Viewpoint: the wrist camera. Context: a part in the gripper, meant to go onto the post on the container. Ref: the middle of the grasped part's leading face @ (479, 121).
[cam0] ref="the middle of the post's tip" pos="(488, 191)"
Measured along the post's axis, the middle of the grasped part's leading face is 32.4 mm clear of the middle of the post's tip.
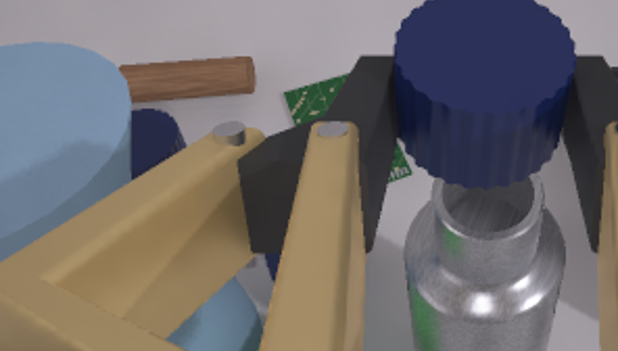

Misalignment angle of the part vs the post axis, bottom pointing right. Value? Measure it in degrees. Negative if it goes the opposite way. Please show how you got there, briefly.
Bottom at (479, 121)
20 mm back along its center line: (485, 49)
If it were straight, that would be at (481, 49)
The difference has a component of 3.4 px right
At about 5.49 px/mm, that's 3.4 / 5.49 = 0.6 mm
Its upper end leans asin(0.6 / 20) = 2° that way, so its bottom points left
Answer: -2
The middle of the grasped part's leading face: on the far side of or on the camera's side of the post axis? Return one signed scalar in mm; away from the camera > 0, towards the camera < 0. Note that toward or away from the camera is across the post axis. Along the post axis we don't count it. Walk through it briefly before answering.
Bottom at (479, 121), post at (488, 191)
Gap along the axis ≈ 32.4 mm
Pushed straight on, it lands at (476, 211)
Its miss has a component of 19.9 px towards the camera
Scale that way ≈ 3.54 px/mm
Offset = 19.9 / 3.54 = 5.6 mm
Answer: -5.6
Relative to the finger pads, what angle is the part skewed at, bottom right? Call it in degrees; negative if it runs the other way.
-3
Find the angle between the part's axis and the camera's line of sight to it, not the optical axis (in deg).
41
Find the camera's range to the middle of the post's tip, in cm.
16.9 cm
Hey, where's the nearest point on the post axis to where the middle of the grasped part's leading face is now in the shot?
(492, 101)
